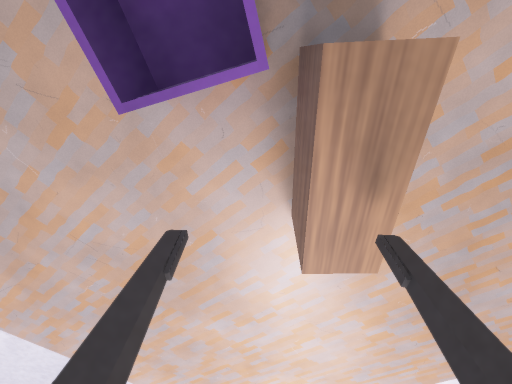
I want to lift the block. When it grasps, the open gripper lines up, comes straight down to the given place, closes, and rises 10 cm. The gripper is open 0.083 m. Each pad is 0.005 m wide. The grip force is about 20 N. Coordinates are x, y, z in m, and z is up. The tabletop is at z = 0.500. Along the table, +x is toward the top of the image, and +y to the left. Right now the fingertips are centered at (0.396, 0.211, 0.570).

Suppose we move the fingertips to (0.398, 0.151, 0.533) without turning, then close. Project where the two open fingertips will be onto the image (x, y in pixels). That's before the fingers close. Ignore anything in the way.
(308, 188) and (455, 191)

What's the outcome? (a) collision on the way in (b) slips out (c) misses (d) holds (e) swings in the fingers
a
